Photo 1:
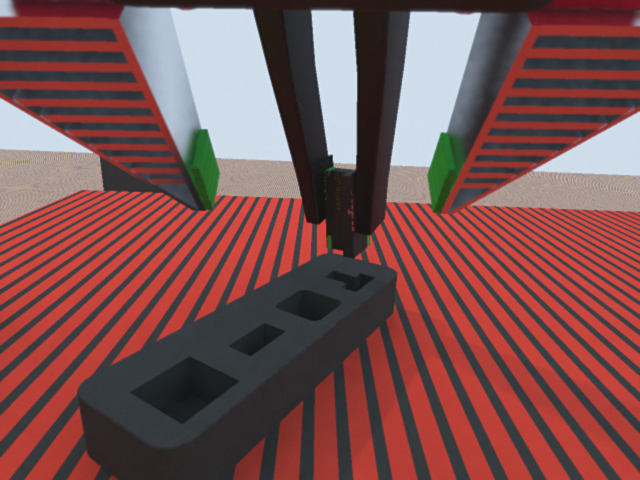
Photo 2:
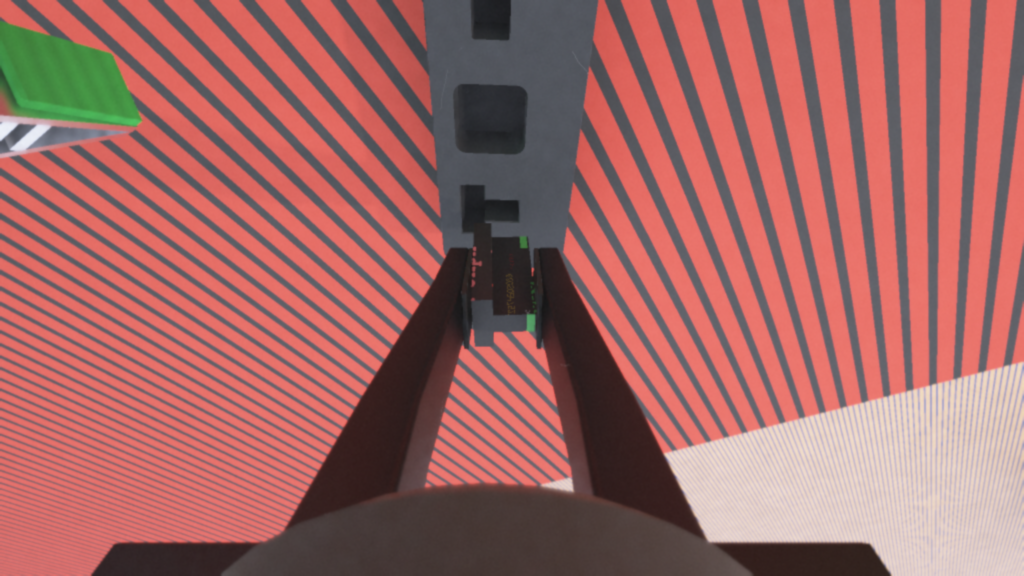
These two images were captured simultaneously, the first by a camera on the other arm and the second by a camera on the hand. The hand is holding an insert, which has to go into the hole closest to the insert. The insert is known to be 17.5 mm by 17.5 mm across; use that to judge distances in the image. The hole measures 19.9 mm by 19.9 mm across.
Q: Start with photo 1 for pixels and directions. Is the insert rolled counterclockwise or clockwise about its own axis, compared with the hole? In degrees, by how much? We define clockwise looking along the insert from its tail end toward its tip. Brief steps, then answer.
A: Across its tip, its midline runs from (329, 245) to (362, 251)
Matched to the hole, that would run from (330, 245) to (361, 251)
So it's rolled about 2° counterclockwise
=> Counterclockwise, 2°
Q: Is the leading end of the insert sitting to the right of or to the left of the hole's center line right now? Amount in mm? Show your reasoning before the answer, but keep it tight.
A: Tip at (345, 248), hole at (347, 278)
Gap along the axis ≈ 13.1 mm
Pushed straight in, it lands at (344, 273)
Its miss has a component of 3.5 px left
Scale that way ≈ 2.07 px/mm
Offset = 3.5 / 2.07 = 1.7 mm
=> Left, 1.7 mm
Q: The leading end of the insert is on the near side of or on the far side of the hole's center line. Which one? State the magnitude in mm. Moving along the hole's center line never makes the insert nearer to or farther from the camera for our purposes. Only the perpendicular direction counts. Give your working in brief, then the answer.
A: Photo 1: tip at (345, 248), hole at (347, 278)
Photo 2: tip at (501, 245), hole at (490, 210)
Let g be the gap along the axis, d the offset away from photo 1's camera, and s the offset to the right in photo 1
s ≈ -1.7 mm
In photo 1 it looks 14.3 mm out along the axis: 0.91 g + 0.41 d = 14.3
In photo 2 it looks 4.5 mm across the axis (right is positive): 0.51 d - 0.86 s = 4.5
Solving: g = 13.0 mm, d = 6.0 mm
=> Far side, 6.0 mm
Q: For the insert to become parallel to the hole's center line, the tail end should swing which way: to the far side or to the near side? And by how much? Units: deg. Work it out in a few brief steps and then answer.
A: Tip at (345, 248)
30 mm back along its center line: (344, 187)
If it were straight, that would be at (349, 187)
The difference has a component of 0.8 px to the near side
At about 0.47 px/mm, that's 0.8 / 0.47 = 1.7 mm
Its tail end leans asin(1.7 / 30) = 3° that way, so its tip points to the far side
=> Far side, 3°
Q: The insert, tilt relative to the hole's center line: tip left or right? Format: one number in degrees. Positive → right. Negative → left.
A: 4
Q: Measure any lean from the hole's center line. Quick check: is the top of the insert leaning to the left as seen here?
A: Yes.
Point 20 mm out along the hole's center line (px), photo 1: (349, 239)
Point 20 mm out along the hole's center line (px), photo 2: (488, 247)
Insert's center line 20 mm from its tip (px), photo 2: (503, 282)
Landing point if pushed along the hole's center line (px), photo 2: (502, 221)
